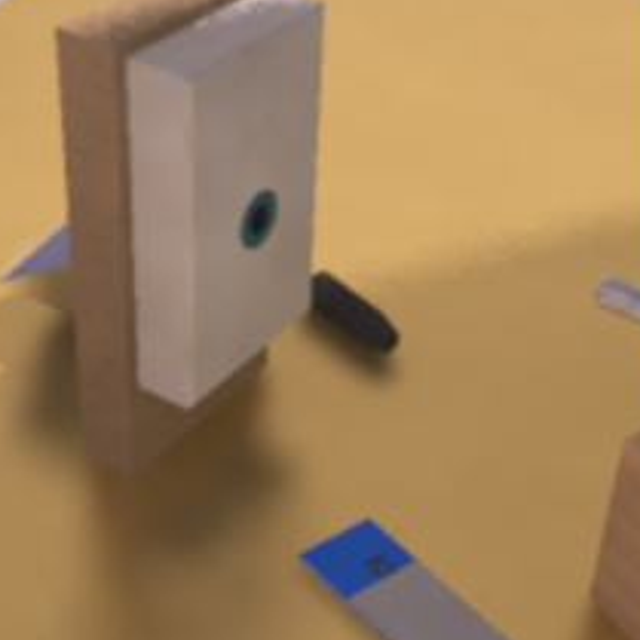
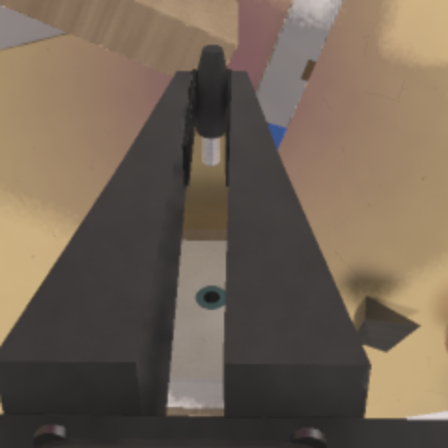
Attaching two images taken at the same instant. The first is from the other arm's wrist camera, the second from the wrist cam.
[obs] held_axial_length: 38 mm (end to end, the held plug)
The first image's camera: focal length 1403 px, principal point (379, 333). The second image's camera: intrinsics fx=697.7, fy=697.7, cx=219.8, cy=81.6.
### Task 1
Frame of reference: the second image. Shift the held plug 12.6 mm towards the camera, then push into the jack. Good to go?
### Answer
No. That move goes the wrong way. Shift the held plug 12.6 mm away from the camera. Then guide it straight in.
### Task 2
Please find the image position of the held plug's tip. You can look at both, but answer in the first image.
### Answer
(600, 289)
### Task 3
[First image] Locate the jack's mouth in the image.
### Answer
(259, 219)
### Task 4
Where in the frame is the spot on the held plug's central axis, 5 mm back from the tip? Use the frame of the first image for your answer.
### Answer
(628, 300)
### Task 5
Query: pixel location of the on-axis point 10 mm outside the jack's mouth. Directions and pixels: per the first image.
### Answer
(303, 237)
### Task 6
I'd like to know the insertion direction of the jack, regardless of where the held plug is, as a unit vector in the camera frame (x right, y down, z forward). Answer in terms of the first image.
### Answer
[-0.85, -0.35, 0.39]
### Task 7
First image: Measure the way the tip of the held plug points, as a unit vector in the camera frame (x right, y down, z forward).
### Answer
[-0.84, -0.38, 0.39]
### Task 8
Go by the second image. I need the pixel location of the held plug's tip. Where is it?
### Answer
(210, 162)
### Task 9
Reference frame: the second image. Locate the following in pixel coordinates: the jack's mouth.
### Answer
(211, 297)
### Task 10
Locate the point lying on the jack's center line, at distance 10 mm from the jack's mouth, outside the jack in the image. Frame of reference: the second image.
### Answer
(211, 276)
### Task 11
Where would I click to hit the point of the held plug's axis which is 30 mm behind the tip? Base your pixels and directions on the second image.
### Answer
(212, 73)
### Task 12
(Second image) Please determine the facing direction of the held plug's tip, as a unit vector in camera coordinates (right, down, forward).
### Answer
[-0.02, 0.90, 0.44]
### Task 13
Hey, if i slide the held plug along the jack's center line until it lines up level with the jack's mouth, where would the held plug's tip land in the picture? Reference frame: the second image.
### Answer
(213, 324)
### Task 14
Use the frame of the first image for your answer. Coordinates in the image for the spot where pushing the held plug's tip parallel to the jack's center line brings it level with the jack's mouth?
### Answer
(257, 162)
